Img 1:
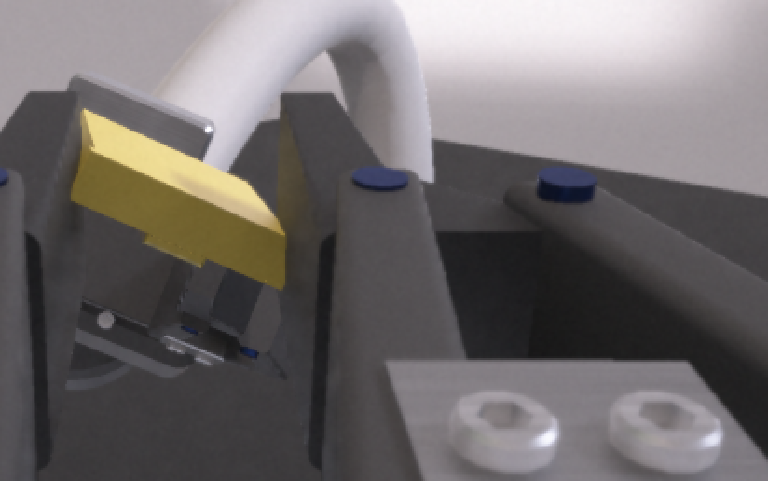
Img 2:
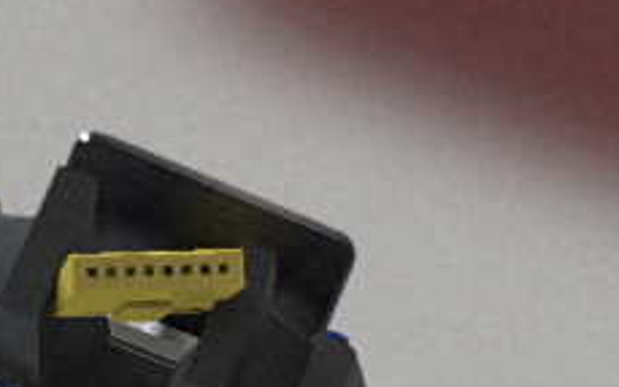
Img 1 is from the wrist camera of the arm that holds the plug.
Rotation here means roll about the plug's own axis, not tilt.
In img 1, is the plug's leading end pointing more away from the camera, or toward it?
away
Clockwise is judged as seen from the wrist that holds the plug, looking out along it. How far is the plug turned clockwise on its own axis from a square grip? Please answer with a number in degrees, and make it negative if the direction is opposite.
25.6
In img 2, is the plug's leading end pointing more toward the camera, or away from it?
toward
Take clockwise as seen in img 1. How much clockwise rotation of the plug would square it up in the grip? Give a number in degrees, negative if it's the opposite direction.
-25.6
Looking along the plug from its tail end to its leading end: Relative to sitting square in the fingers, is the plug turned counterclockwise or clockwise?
clockwise
